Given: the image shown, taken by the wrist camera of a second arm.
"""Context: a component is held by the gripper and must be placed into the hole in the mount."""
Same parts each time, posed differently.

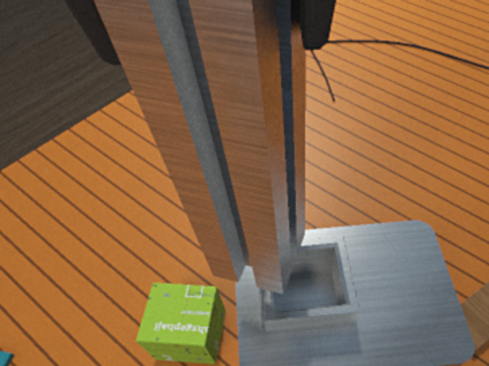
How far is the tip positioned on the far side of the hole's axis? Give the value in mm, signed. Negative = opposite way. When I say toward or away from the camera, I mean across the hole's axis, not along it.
3
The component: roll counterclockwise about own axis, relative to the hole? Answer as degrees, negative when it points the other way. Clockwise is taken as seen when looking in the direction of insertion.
-24
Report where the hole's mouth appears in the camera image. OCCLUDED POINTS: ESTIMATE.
[306, 276]

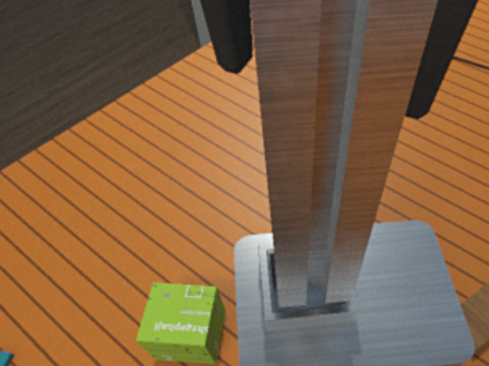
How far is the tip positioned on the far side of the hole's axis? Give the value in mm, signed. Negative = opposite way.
-3
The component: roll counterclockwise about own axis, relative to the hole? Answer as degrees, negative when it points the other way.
0
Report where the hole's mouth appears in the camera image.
[306, 276]

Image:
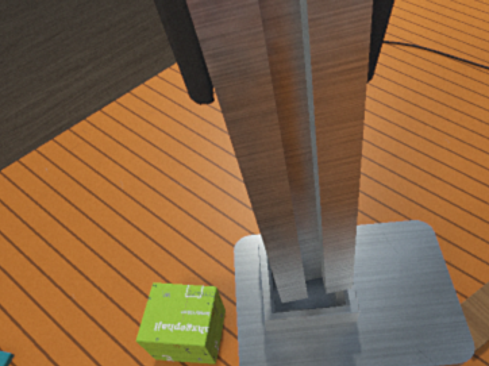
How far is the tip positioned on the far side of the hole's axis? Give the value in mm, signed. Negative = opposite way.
2
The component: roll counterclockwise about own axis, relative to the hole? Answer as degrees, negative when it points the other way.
3
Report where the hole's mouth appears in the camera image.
[306, 276]

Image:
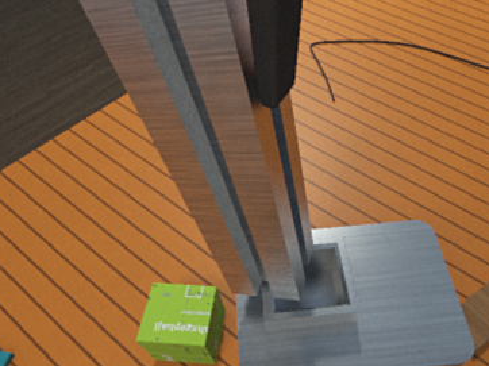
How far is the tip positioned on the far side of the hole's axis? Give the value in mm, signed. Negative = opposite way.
2
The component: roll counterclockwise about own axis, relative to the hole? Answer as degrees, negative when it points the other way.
-19
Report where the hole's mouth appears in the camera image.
[306, 276]

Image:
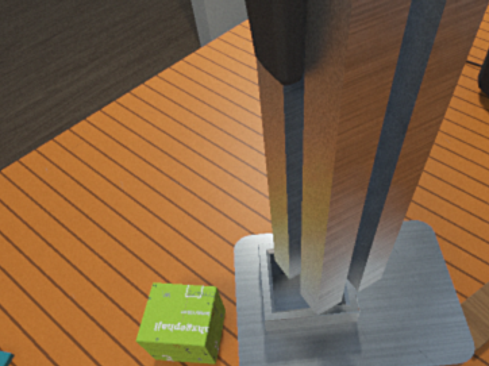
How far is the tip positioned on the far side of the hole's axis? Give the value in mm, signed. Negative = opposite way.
-7
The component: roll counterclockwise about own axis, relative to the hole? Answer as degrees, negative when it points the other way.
26
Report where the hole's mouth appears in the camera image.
[306, 276]

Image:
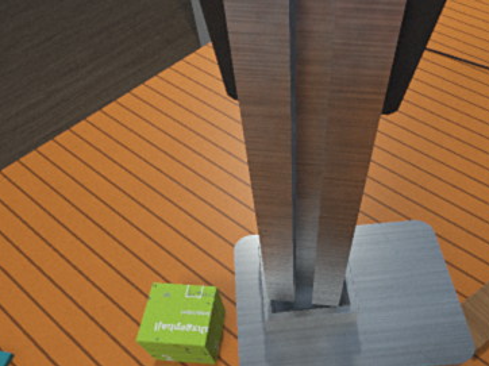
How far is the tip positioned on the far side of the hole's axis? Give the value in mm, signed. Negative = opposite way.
0
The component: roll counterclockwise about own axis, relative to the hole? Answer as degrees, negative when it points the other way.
-13
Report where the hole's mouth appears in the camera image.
[306, 276]

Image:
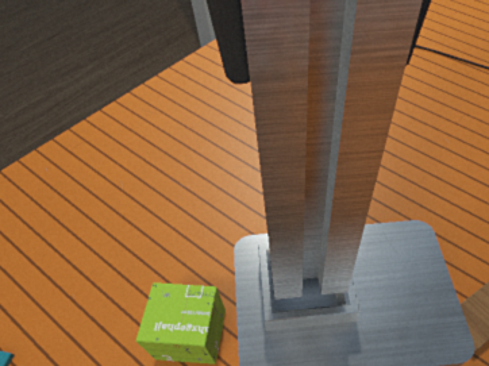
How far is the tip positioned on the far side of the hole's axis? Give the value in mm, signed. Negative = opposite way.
0
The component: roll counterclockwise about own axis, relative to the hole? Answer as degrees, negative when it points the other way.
0
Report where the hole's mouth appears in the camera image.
[306, 276]

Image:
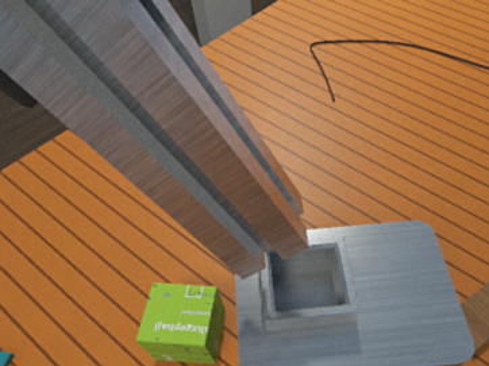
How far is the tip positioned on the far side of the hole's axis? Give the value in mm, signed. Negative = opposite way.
6
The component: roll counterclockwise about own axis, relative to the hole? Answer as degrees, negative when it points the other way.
1
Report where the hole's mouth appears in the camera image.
[306, 276]
